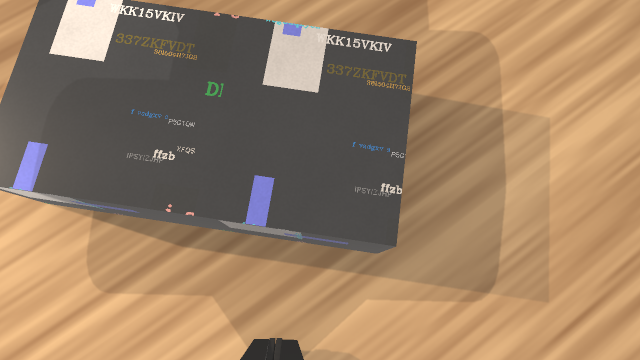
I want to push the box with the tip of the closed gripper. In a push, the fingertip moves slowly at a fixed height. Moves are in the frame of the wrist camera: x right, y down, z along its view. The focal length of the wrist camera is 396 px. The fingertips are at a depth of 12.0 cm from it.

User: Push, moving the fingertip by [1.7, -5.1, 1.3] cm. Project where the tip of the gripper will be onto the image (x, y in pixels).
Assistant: [331, 184]

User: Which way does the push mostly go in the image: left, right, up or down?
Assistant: up

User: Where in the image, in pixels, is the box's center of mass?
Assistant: [219, 128]

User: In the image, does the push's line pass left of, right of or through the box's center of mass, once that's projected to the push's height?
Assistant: Right of it

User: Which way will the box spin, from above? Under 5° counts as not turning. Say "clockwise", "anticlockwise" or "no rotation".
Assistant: anticlockwise

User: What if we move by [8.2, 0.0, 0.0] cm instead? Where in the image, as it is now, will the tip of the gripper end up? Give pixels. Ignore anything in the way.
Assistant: [547, 354]
